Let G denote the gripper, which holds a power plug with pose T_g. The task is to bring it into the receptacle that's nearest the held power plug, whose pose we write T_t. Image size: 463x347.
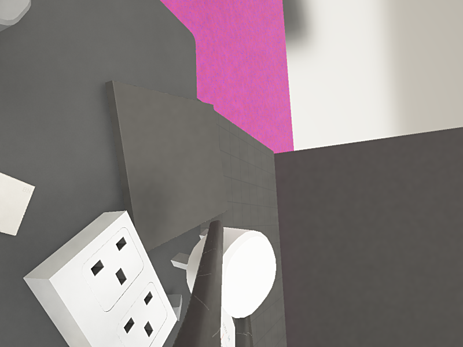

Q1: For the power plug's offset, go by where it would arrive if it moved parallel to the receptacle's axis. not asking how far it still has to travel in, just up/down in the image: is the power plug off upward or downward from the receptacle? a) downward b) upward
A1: b
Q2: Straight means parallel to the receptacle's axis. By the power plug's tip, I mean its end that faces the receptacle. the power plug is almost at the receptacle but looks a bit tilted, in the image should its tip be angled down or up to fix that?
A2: its tip should be angled down.
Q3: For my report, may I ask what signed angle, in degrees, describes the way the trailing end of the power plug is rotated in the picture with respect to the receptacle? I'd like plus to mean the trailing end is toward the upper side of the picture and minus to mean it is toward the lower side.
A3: -9°
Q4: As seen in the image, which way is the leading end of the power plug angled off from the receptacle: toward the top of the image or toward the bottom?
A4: top
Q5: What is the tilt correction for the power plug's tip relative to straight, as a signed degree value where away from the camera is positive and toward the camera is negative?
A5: -20°
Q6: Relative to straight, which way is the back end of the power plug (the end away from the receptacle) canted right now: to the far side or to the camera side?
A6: Camera side
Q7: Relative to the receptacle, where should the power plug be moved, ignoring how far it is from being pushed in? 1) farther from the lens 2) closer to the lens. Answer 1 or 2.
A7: 2
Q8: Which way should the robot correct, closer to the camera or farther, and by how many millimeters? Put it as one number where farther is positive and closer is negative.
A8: -5.9 mm
